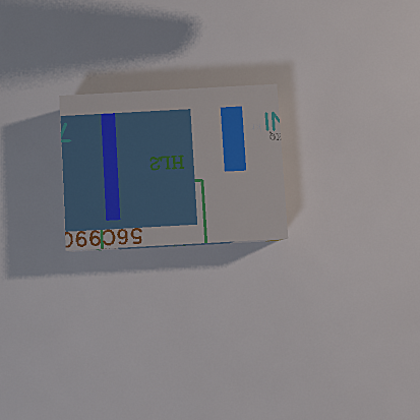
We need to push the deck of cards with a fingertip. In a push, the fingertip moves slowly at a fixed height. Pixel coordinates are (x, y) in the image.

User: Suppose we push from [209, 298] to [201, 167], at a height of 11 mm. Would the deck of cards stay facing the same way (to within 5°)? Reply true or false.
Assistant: false
